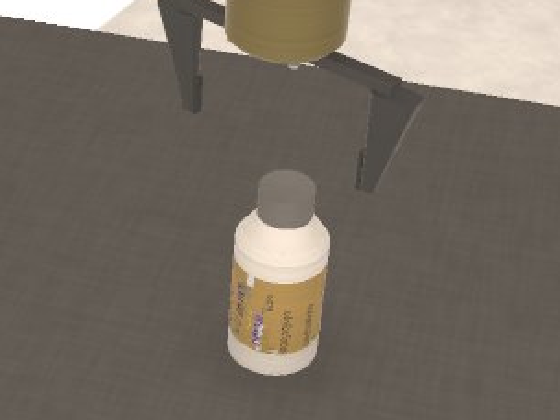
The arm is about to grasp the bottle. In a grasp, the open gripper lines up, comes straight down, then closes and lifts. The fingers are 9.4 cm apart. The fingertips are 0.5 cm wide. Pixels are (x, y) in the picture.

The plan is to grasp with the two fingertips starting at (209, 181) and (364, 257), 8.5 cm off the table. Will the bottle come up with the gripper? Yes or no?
Yes
